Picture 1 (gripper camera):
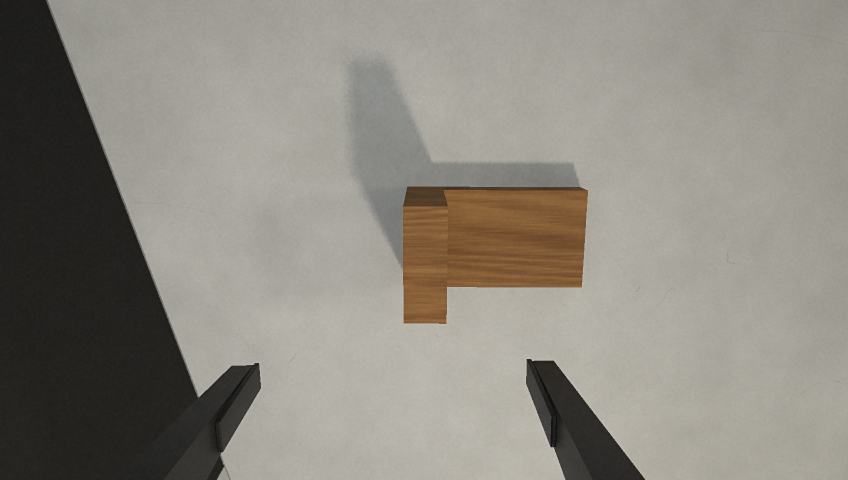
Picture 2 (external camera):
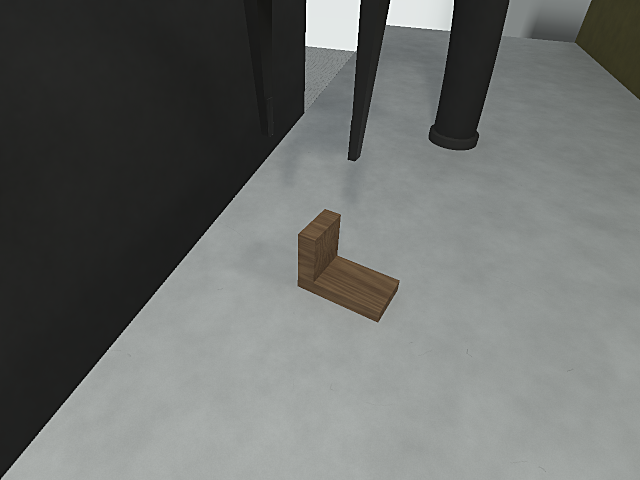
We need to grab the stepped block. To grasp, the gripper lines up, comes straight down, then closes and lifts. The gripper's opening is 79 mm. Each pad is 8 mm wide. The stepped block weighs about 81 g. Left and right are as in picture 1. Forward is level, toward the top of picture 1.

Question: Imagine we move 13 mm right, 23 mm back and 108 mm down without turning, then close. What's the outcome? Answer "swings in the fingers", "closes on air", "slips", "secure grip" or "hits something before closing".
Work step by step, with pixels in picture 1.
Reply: Open fingertips: (350, 321) and (511, 319)
Their height above the table: 49 mm
Way in: clear.
Between the pads: nothing. They close 3 mm to the side of it.
Answer: closes on air

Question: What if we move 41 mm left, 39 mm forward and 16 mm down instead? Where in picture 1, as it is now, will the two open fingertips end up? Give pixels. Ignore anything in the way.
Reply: (135, 235) and (390, 231)

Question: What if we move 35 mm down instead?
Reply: (286, 332) and (507, 328)
